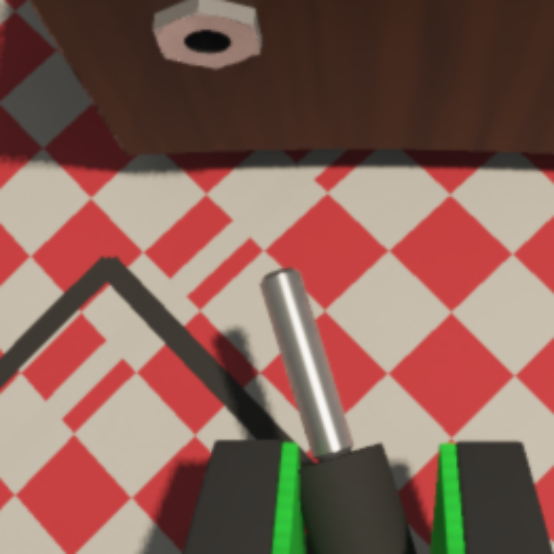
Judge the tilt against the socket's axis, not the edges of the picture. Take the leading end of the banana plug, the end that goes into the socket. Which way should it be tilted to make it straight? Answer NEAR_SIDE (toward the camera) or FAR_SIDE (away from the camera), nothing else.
FAR_SIDE
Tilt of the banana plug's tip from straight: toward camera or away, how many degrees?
Toward, 4°
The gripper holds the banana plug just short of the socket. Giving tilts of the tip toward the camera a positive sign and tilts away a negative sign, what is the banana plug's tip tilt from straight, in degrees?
+4°
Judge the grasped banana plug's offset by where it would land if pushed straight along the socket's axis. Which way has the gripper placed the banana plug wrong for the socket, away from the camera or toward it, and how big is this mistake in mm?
Away from the camera, 6.5 mm.
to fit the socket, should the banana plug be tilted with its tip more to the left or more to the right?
right
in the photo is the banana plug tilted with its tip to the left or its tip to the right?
left
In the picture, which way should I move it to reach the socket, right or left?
left
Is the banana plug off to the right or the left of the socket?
It's off to the right.
